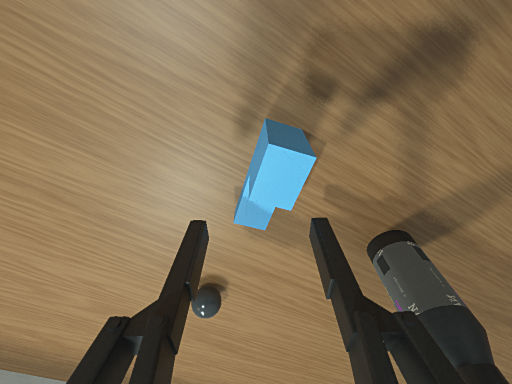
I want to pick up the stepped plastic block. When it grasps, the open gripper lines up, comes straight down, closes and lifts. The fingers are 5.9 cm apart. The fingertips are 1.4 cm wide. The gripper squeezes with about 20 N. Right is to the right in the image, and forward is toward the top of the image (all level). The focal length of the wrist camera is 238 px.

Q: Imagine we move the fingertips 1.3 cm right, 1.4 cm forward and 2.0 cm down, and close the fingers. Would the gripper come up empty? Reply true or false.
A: false
